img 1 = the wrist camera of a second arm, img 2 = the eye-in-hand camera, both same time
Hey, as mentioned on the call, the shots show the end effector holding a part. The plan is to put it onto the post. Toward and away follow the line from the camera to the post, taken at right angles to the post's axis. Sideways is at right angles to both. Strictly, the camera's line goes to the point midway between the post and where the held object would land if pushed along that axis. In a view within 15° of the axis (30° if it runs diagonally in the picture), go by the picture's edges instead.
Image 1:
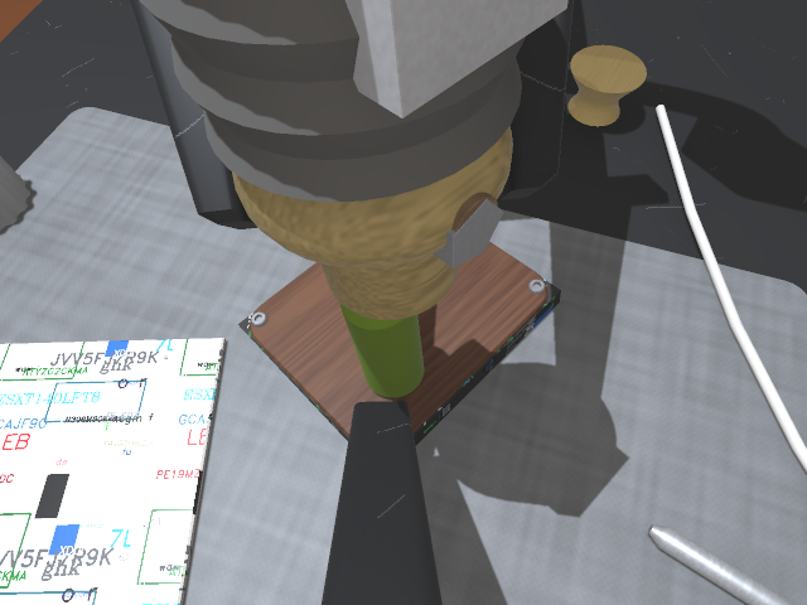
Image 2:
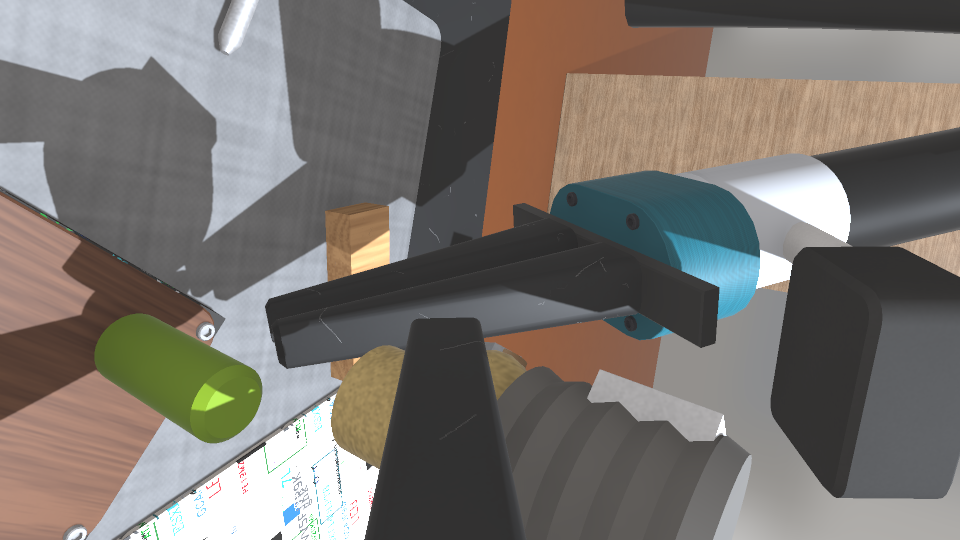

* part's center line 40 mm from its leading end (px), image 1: [353, 44]
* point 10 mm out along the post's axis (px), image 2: [263, 424]
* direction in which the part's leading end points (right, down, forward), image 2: [-0.82, -0.25, 0.51]
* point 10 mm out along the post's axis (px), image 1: [370, 266]

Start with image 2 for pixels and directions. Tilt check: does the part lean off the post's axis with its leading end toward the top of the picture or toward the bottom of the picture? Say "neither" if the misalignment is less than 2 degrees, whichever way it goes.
neither

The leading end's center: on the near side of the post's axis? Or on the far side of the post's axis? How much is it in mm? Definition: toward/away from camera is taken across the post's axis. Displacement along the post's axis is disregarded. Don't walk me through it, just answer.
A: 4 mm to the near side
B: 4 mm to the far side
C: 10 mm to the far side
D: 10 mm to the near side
B

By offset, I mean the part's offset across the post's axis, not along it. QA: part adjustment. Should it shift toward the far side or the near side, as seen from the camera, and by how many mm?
Near side, 4 mm
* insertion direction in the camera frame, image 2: [-0.82, -0.25, 0.51]
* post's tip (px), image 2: [233, 407]
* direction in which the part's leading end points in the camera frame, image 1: [0.08, 0.54, 0.84]
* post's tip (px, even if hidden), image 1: [376, 292]
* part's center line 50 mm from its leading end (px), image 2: [588, 502]
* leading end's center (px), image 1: [392, 265]
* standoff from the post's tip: 28 mm
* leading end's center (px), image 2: [371, 397]
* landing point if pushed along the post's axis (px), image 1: [405, 342]
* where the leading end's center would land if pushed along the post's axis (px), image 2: [282, 354]

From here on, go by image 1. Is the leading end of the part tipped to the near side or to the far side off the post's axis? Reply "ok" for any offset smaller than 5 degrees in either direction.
ok

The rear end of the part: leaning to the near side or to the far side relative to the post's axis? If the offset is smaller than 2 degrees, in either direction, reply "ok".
ok
